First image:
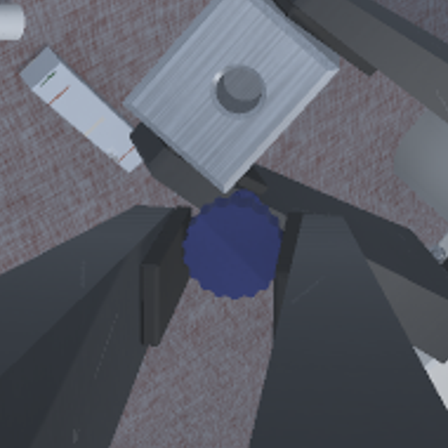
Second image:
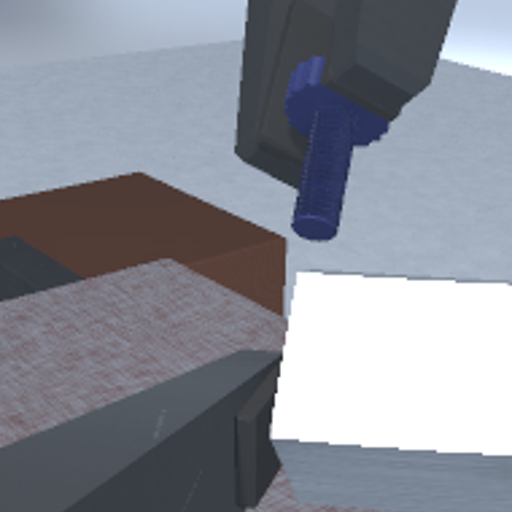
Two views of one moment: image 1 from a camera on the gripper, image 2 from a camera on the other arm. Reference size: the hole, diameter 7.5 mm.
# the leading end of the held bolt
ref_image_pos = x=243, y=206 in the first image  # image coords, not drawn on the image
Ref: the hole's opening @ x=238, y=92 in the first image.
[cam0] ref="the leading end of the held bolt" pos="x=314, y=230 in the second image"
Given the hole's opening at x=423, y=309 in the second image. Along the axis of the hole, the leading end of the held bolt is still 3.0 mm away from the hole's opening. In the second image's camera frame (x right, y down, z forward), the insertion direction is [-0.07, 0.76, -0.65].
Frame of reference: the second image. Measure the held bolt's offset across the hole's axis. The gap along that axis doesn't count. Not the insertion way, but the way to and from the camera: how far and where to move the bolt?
10.6 mm farther from the camera

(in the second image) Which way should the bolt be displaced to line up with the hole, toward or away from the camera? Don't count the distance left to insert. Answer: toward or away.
away

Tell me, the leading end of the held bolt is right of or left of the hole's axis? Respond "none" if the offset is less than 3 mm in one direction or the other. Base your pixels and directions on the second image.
Left

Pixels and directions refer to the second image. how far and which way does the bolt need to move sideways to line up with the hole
15.1 mm right

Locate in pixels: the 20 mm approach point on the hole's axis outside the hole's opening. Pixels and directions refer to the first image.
x=225, y=117

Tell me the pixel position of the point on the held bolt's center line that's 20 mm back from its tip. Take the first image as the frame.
x=234, y=246

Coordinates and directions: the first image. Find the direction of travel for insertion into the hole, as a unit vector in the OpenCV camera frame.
[0.03, -0.07, 1.00]

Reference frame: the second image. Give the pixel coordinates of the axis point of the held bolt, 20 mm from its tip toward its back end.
x=339, y=103

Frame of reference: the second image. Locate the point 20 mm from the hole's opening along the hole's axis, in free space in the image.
x=436, y=184

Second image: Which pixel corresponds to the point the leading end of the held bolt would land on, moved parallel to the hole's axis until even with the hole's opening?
x=310, y=250

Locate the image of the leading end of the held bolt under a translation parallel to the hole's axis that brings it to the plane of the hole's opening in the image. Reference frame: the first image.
x=245, y=201

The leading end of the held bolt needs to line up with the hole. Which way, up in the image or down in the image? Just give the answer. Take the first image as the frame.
Up

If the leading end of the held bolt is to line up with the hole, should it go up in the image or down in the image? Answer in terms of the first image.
Up
